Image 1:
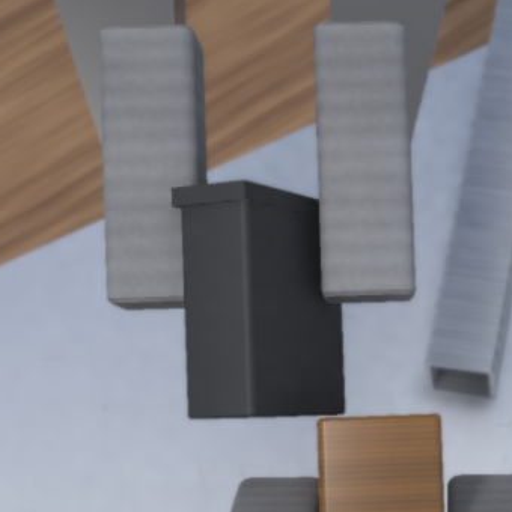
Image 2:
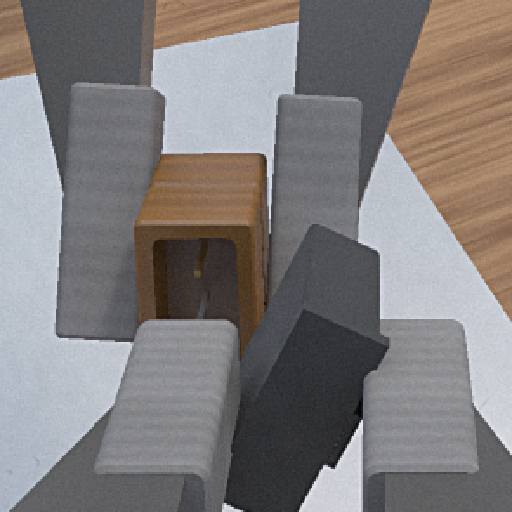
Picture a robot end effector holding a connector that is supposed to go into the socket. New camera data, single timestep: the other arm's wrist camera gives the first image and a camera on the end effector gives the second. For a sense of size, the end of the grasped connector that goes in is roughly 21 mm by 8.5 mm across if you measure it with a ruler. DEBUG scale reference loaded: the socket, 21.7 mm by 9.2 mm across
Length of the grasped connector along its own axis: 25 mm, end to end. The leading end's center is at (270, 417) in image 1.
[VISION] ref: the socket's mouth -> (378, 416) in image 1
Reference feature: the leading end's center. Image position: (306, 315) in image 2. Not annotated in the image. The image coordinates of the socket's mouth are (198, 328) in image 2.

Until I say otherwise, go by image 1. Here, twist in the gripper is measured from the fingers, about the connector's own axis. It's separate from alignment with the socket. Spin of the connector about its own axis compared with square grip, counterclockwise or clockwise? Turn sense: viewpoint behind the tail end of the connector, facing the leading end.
clockwise
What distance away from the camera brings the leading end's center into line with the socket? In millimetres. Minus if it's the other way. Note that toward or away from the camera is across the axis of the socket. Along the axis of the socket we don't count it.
1.3
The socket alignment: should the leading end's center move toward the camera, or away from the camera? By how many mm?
away, 1.3 mm
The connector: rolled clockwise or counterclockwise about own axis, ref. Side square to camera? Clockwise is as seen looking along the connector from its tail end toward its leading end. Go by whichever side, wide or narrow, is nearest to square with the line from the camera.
clockwise
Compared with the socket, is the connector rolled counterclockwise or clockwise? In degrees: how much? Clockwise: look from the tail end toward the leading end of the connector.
clockwise, 27°
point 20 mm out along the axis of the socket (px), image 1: (372, 240)
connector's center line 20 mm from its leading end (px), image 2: (297, 400)
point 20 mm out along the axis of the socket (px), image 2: (177, 414)
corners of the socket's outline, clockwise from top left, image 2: (151, 238), (236, 238), (242, 415), (161, 415)
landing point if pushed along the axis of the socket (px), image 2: (306, 313)
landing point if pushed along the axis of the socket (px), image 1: (270, 419)
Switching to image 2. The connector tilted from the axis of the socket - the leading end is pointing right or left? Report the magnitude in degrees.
0°
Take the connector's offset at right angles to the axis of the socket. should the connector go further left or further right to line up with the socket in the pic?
further left
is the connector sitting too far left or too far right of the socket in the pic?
too far right
